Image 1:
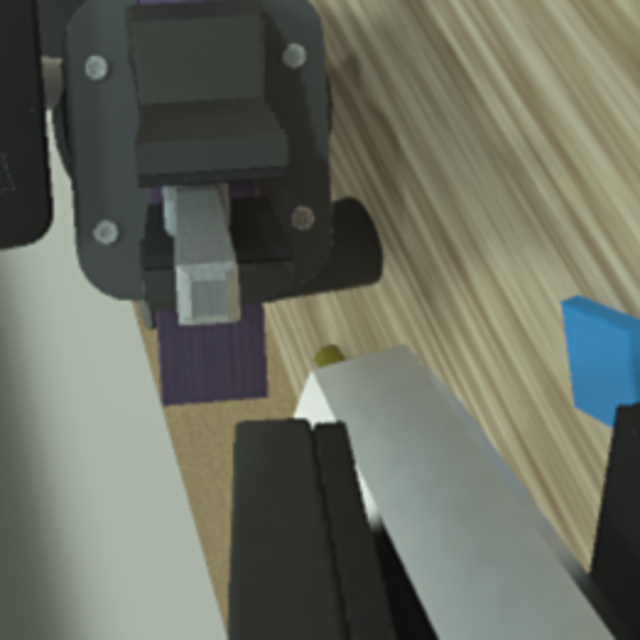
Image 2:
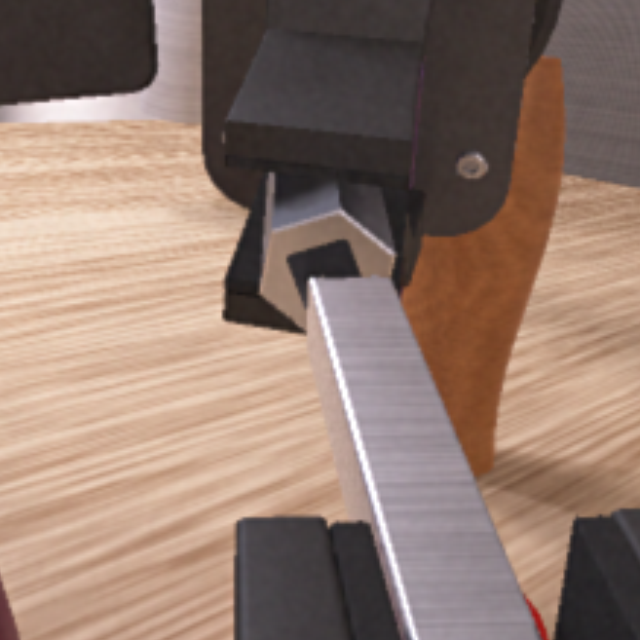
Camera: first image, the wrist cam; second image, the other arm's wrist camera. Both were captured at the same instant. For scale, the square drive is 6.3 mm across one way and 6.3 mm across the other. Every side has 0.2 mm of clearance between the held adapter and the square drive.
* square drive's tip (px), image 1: (208, 298)
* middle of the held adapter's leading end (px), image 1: (370, 426)
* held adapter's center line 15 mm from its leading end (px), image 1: (461, 596)
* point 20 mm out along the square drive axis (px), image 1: (221, 397)
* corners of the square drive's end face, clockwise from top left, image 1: (181, 275), (232, 271), (235, 321), (184, 325)
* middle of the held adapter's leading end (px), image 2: (326, 275)
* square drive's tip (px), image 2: (345, 303)
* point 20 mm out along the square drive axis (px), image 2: (306, 184)
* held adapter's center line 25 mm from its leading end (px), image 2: (320, 185)
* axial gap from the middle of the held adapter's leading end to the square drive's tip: 0.0212 m
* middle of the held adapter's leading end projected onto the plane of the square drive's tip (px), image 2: (370, 419)
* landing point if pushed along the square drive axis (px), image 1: (318, 315)

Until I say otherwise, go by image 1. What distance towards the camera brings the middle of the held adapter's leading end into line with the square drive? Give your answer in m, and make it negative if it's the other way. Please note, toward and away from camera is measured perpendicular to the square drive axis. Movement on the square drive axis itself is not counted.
0.0052

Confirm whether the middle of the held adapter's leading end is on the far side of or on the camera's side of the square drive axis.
far side

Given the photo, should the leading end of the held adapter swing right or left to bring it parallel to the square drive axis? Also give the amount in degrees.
right, 4°

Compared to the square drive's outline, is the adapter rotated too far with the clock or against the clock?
with

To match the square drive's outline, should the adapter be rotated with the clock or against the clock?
against

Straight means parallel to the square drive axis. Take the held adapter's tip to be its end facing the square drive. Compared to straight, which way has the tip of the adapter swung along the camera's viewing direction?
Toward the camera

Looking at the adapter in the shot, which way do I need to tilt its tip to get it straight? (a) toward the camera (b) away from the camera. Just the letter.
b

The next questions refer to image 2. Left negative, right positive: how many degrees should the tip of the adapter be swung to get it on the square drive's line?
6°

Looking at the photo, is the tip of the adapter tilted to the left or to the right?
To the left.
